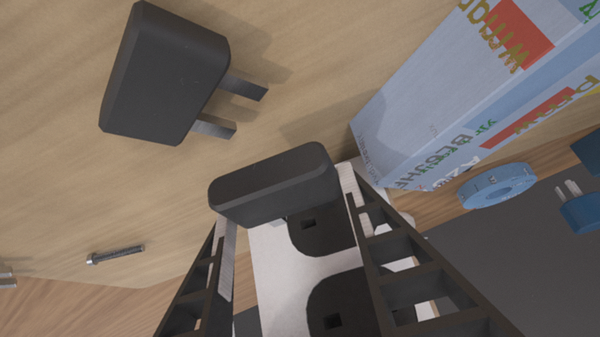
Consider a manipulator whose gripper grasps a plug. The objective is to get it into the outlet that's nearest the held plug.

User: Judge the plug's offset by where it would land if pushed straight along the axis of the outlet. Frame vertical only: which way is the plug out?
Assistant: Toward the bottom

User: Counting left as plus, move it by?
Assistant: -10 mm
